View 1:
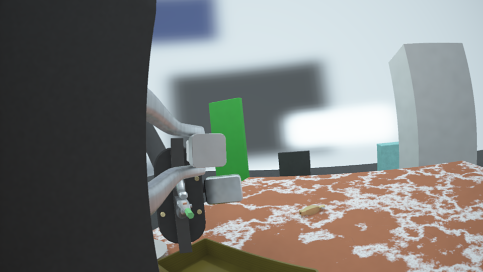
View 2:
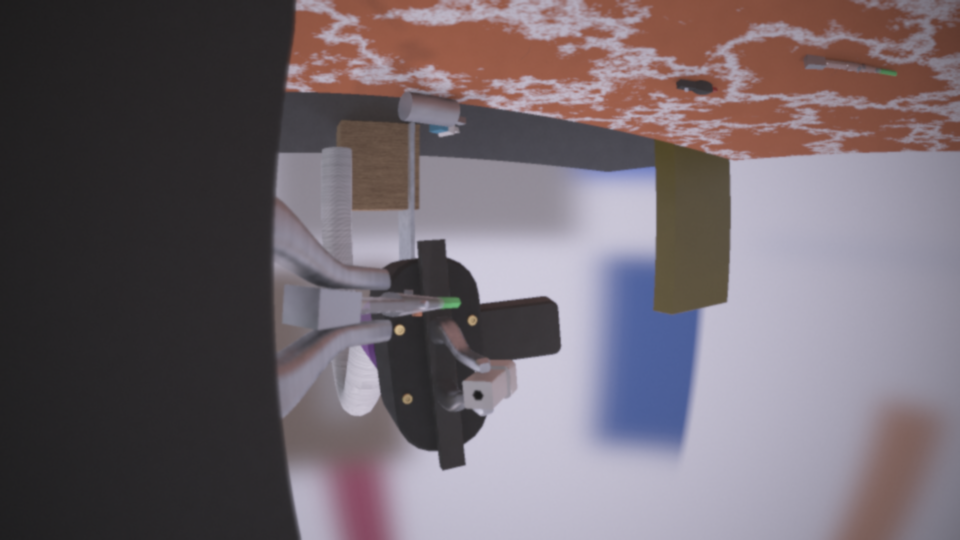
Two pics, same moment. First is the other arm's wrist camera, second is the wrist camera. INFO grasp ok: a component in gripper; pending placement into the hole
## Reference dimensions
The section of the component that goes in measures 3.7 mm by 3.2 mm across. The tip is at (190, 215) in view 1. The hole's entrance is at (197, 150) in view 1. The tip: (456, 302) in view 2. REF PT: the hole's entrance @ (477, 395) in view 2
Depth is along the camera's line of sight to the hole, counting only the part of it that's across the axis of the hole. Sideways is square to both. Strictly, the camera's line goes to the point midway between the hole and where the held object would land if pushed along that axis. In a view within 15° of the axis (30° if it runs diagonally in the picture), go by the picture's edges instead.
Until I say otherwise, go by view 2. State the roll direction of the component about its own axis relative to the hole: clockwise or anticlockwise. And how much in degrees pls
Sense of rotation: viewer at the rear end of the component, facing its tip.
7 degrees clockwise
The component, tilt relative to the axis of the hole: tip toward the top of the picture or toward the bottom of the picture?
Down
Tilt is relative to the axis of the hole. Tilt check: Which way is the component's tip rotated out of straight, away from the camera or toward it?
The tip is rotated 6° away from the camera.
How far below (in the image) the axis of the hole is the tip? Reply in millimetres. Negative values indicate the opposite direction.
-31.6
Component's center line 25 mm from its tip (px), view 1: (186, 208)
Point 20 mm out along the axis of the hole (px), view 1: (190, 150)
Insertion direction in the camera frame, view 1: [0.41, -0.07, -0.91]
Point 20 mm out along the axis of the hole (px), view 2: (453, 416)
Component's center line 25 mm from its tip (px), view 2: (423, 303)
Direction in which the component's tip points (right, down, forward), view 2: [0.31, 0.06, 0.95]
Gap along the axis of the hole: 0.4 mm
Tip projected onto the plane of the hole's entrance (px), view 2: (456, 302)
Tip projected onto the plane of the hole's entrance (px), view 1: (190, 215)
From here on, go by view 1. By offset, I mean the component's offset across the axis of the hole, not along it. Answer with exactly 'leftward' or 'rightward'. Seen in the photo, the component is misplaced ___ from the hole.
leftward
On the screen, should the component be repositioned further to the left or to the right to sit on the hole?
It should be repositioned further to the right.
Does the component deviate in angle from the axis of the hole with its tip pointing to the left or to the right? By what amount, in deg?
4 degrees left
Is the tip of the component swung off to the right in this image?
No.
